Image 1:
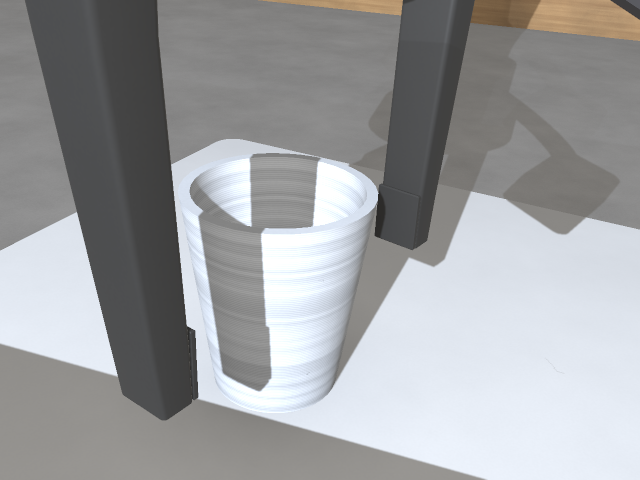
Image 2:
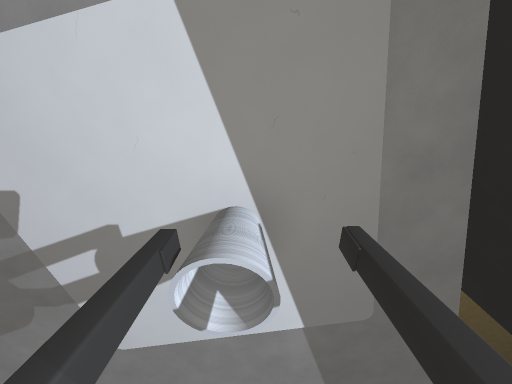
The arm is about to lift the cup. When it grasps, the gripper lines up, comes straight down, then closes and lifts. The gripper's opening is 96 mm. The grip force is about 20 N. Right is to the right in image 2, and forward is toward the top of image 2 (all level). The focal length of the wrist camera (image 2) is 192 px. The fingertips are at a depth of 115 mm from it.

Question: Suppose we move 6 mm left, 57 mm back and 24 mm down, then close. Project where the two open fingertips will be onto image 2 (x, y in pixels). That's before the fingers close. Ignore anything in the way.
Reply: [193, 277] and [308, 275]

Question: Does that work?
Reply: No.

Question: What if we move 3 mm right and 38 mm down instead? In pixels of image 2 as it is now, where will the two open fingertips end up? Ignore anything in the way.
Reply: [200, 208] and [324, 206]

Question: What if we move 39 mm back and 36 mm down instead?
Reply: [202, 250] and [315, 248]

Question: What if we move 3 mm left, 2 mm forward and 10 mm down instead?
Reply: [179, 227] and [329, 224]

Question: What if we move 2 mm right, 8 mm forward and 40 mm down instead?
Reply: [199, 198] and [324, 196]
